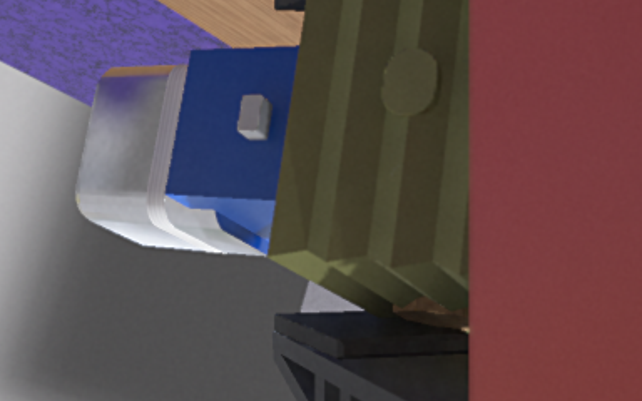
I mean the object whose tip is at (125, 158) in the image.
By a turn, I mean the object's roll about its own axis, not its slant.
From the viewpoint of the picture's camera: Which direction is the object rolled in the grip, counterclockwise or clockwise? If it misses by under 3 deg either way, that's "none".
clockwise
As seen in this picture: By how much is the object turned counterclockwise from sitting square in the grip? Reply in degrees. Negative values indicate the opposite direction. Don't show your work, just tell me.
-17.1
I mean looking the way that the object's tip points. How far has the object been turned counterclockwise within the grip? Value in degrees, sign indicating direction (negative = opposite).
-17.1
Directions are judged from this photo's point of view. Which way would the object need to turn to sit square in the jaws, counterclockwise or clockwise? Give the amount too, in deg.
17.1 deg counterclockwise
